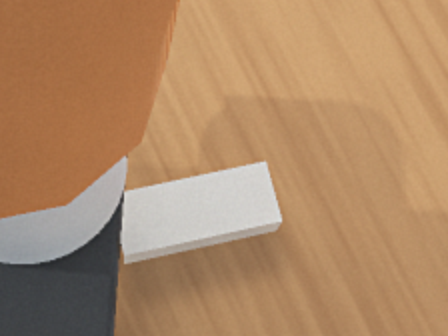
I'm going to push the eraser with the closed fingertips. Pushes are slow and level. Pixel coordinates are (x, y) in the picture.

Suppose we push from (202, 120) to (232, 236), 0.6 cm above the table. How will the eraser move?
It slides, and turns clockwise by about 55° (seen from above).

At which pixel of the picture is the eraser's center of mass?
(194, 213)

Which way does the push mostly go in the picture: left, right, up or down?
down
